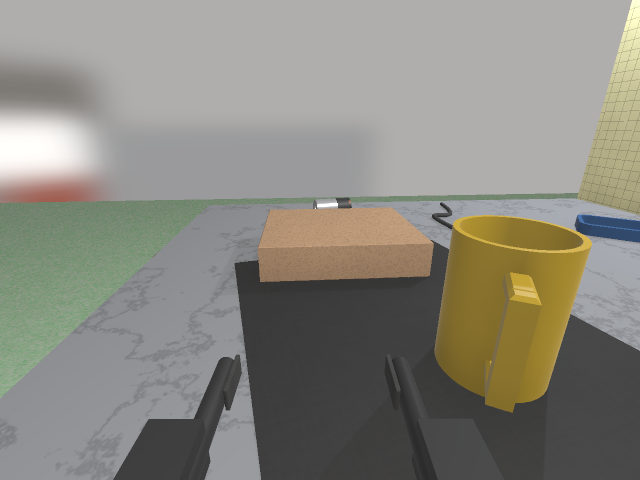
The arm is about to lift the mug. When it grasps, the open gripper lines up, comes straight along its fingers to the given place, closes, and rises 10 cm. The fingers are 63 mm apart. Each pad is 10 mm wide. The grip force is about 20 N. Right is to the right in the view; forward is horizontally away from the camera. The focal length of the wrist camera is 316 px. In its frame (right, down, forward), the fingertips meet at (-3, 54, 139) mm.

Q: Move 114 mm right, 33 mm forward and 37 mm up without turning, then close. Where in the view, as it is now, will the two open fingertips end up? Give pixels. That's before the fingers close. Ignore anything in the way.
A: (480, 255) and (607, 255)

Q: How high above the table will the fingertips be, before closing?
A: 91 mm

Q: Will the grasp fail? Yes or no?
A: Yes
